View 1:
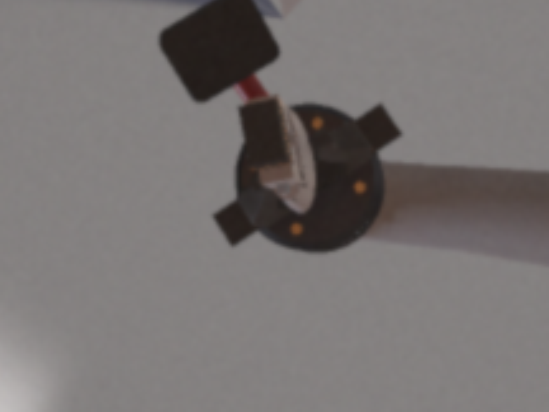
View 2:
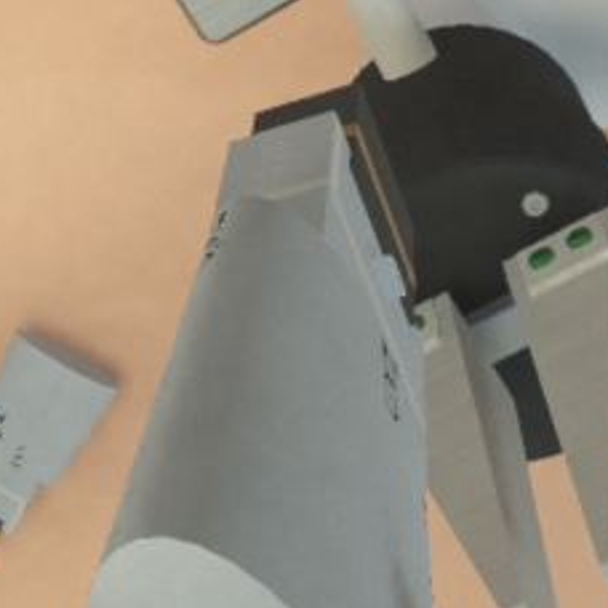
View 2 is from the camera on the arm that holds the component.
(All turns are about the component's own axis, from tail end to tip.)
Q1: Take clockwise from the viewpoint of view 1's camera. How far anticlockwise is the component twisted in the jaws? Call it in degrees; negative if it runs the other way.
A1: -22
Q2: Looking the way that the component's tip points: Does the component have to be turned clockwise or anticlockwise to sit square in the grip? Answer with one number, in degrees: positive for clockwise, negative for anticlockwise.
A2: 22
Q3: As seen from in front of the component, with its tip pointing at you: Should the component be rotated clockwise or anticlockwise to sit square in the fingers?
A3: Anticlockwise
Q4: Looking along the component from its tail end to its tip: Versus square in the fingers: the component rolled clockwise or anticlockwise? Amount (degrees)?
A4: 22° anticlockwise
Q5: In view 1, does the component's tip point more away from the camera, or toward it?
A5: Toward
